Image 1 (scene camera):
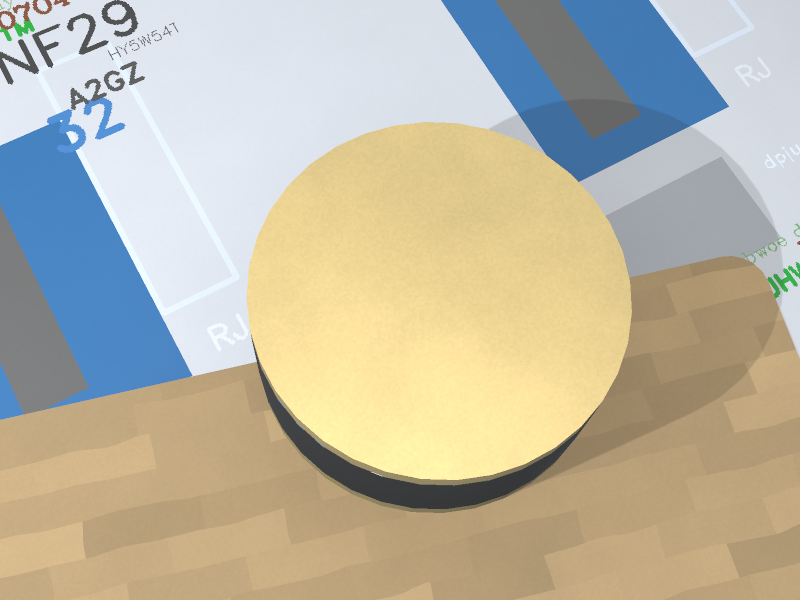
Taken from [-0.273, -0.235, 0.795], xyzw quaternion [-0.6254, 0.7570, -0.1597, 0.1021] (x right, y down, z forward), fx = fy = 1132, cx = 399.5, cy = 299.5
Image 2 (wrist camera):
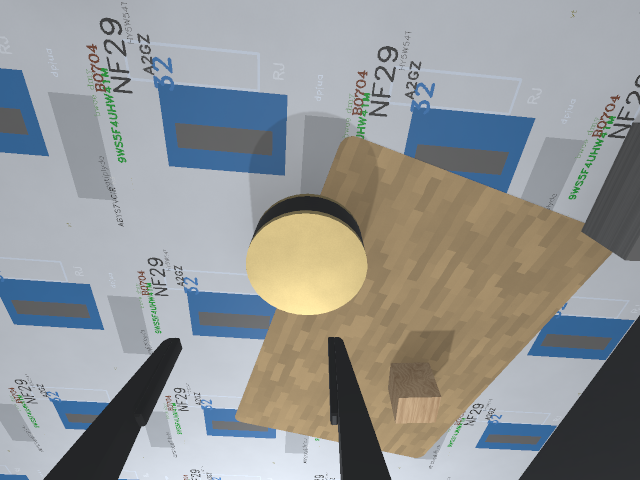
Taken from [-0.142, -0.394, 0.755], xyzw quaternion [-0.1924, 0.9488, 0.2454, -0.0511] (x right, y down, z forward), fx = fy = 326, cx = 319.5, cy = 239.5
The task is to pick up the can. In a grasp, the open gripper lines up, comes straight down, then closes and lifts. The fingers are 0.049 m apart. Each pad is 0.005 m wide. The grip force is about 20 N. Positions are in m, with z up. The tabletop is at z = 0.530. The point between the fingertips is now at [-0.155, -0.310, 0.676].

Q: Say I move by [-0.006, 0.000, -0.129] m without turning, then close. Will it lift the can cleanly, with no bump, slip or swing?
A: No.

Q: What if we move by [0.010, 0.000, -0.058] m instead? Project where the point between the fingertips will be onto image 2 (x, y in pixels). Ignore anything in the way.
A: [255, 245]

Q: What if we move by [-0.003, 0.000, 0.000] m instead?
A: [263, 344]

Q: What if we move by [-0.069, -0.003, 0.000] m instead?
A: [435, 389]

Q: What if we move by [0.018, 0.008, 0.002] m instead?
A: [194, 347]
